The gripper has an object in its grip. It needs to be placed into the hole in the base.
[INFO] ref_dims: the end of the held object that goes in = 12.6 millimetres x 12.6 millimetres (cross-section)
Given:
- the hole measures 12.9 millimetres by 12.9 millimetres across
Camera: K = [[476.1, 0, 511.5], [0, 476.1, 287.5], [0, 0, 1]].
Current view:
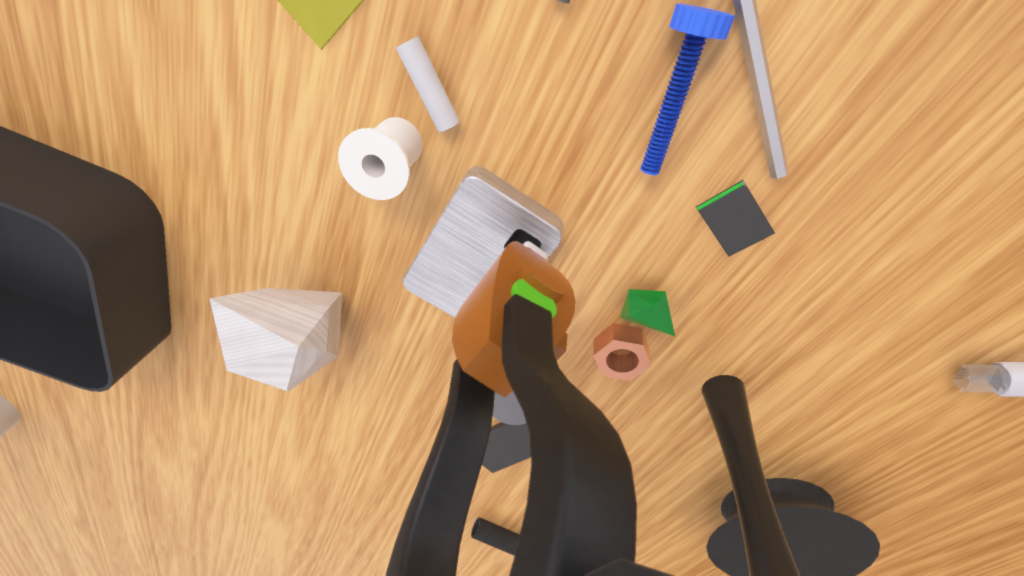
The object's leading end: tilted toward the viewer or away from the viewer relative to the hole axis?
away

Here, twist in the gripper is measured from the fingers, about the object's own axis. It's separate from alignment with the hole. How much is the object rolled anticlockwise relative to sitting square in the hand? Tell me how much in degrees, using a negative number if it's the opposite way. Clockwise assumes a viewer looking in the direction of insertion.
0

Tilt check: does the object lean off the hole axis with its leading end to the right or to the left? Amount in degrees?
2 degrees right

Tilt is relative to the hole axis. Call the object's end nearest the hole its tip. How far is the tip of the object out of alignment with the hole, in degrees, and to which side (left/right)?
2 degrees, right

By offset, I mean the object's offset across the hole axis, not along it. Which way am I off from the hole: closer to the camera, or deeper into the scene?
Deeper into the scene.

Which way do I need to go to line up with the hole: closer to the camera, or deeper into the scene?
Closer to the camera.
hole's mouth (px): (522, 246)
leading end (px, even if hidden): (530, 257)
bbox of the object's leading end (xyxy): [511, 239, 549, 274]
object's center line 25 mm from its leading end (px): (523, 282)
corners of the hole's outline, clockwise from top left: (518, 228), (542, 243), (526, 263), (503, 248)
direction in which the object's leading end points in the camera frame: [0.15, -0.46, 0.88]
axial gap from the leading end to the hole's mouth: 3.0 mm
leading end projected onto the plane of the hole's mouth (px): (531, 254)
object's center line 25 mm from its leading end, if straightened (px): (522, 289)
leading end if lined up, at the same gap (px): (521, 249)
